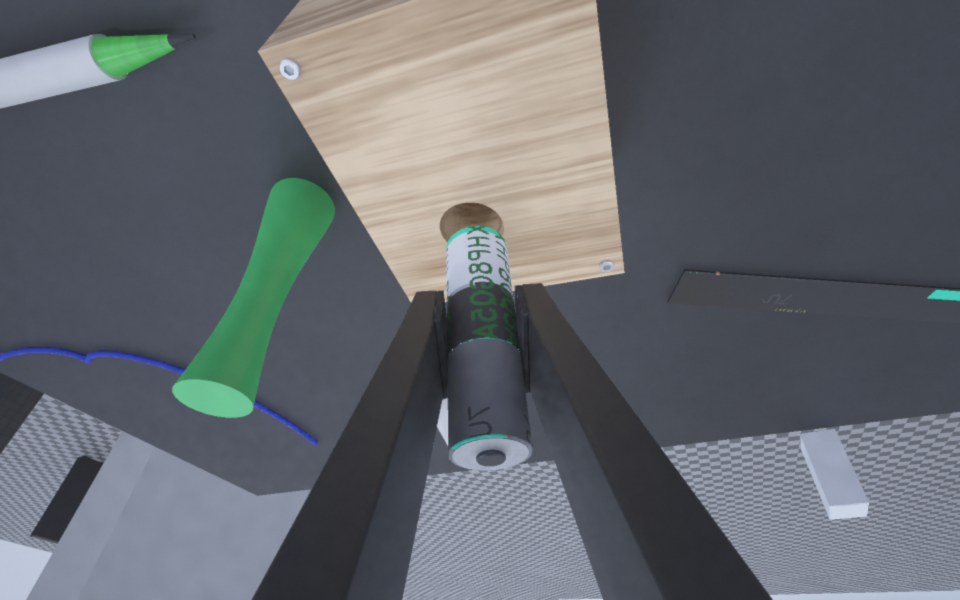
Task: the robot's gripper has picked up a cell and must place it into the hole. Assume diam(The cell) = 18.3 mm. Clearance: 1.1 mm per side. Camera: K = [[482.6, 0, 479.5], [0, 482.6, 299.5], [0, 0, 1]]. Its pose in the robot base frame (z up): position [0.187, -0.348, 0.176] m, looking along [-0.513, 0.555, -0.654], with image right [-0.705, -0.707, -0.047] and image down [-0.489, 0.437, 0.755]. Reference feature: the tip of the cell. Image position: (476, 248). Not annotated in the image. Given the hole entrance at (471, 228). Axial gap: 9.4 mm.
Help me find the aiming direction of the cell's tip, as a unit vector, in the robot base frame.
[0.07, 0.07, -1.00]
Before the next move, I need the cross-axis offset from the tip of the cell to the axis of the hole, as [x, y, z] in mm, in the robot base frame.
[1.3, 1.5, 0.0]
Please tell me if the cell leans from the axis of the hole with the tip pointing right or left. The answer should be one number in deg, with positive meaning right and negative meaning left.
-5.7
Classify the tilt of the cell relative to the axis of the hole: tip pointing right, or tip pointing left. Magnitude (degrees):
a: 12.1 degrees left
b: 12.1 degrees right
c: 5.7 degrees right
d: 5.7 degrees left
d
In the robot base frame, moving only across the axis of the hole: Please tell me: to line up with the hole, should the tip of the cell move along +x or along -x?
+x
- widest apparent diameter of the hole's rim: 64 px
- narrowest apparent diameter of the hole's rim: 49 px
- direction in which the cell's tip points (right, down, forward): [-0.05, -0.75, 0.65]
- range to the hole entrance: 15.4 cm
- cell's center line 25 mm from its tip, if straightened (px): (471, 312)
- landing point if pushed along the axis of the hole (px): (478, 228)
